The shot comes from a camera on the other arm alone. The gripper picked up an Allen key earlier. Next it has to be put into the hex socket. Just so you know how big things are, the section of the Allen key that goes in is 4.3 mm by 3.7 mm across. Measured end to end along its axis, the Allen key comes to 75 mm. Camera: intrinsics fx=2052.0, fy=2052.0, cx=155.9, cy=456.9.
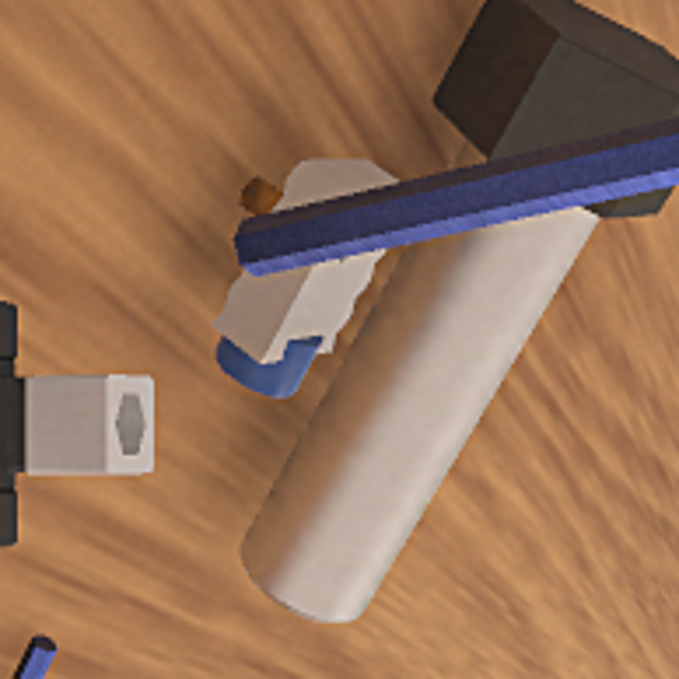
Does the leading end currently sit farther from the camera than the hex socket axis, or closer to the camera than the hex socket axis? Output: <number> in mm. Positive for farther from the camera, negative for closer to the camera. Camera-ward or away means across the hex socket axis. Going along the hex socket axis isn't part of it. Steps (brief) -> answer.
Leading end at (245, 249), hex socket at (130, 424)
Gap along the axis ≈ 3.5 mm
Pushed straight in, it lands at (200, 250)
Its miss has a component of 73.5 px farther from the camera
Scale that way ≈ 5.79 px/mm
Offset = 73.5 / 5.79 = 12.7 mm
Answer: 12.7
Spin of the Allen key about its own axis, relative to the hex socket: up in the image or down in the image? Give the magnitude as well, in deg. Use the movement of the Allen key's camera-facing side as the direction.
Unclear from this view: probably between 27° up and 2° down. A closer look or another angle would help.
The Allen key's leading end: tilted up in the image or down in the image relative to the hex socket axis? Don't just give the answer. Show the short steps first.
Leading end at (245, 249)
30 mm back along its center line: (645, 158)
If it were straight, that would be at (660, 233)
The difference has a component of 73.6 px up in the image
At about 15.12 px/mm, that's 73.6 / 15.12 = 4.9 mm
Its tail end leans asin(4.9 / 30) = 9° that way, so its leading end points down in the image
Answer: down
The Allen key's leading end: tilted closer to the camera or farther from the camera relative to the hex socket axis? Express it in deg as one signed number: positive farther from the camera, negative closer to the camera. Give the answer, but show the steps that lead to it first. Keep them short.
If it were straight, the Allen key would be seen about 68° from end-on
It's seen about 64° from end-on
Its tail end leans 68 - 64 = 4° closer to the camera, so its leading end points farther from the camera
Answer: 4
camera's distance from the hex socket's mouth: 14.1 cm
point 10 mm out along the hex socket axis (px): (266, 424)
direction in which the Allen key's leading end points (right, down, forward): [-0.86, 0.15, 0.49]
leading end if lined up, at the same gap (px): (177, 424)
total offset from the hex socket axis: 17.6 mm
